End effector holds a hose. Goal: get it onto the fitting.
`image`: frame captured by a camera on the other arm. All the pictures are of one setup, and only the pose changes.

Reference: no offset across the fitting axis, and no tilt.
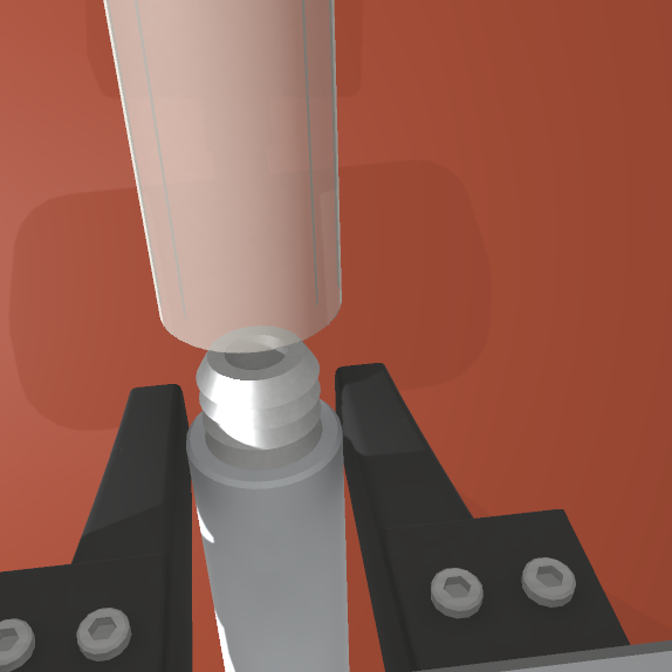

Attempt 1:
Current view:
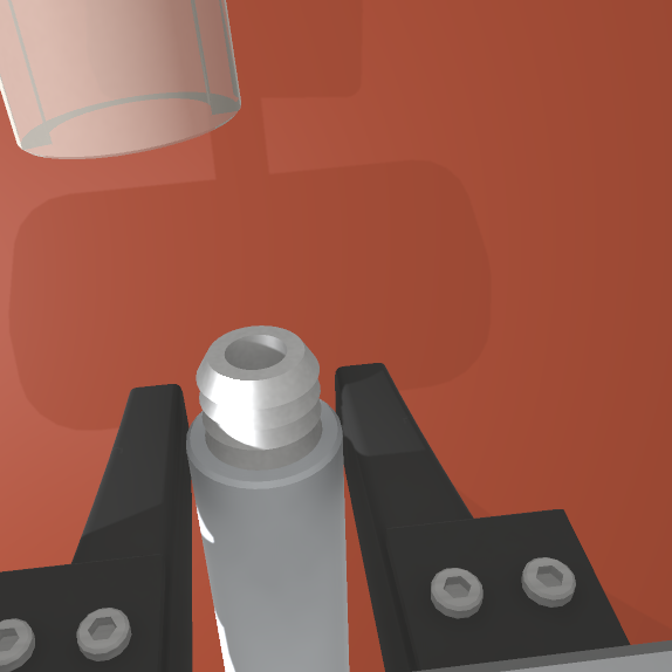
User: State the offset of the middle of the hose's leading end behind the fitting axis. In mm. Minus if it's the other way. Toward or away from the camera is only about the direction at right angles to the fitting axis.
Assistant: -4
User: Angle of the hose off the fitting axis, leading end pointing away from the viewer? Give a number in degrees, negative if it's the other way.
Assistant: -2
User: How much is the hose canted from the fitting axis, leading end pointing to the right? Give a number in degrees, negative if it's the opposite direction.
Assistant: 3
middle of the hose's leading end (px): [131, 122]
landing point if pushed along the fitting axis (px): [176, 379]

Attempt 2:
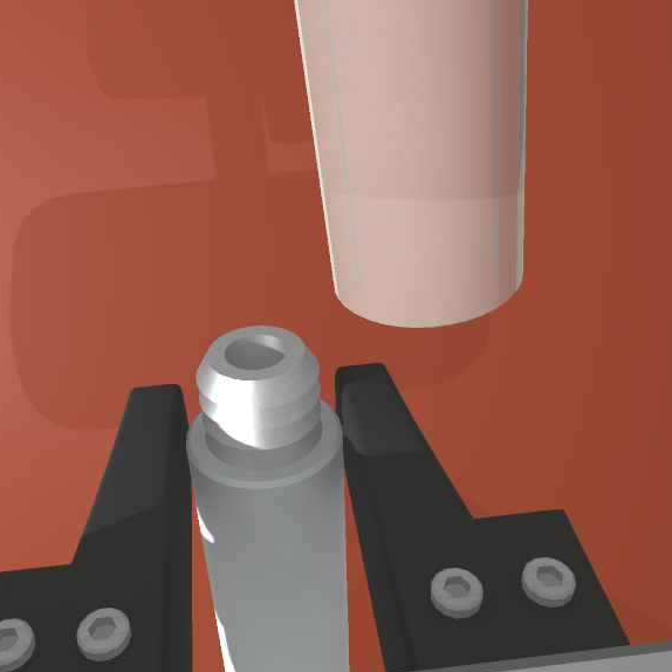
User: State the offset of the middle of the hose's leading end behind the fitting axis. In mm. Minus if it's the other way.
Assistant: 1
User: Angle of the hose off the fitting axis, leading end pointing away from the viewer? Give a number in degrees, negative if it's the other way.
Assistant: 1
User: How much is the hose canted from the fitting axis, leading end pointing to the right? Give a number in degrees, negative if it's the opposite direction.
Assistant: 5
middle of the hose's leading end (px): [426, 277]
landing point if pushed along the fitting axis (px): [423, 342]
